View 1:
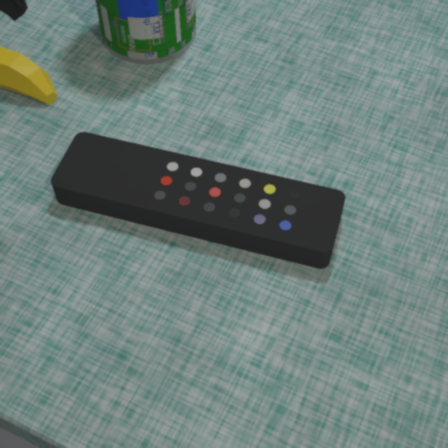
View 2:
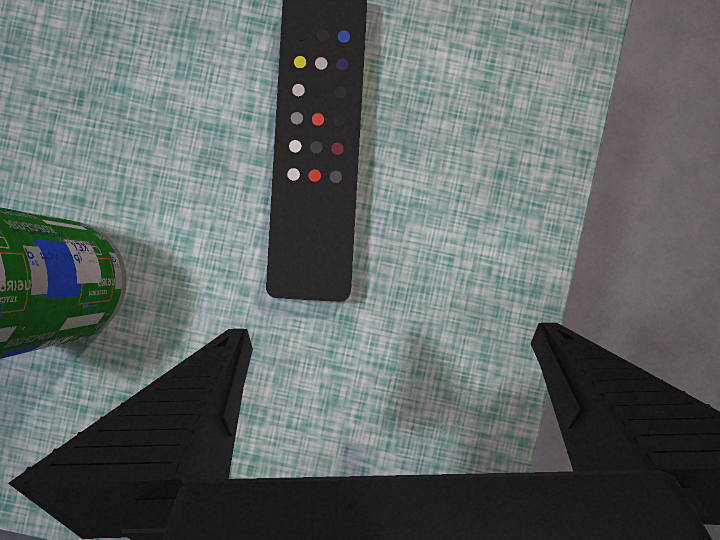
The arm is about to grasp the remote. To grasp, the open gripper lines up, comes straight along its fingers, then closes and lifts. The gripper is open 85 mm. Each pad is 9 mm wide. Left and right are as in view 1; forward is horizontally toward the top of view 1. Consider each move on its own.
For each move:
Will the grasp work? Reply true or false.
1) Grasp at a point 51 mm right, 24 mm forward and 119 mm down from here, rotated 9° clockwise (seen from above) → true
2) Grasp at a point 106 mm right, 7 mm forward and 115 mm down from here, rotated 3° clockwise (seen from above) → true
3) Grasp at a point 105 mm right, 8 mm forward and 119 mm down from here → true
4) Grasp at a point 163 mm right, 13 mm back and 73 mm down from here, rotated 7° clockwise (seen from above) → false
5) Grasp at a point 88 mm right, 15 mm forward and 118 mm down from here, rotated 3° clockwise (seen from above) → true
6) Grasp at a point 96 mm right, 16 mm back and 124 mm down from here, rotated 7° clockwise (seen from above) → false
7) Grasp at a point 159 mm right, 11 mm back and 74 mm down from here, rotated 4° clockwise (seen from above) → false
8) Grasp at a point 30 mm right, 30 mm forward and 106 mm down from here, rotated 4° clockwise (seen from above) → true
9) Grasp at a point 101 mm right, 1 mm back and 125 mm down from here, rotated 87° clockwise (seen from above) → false
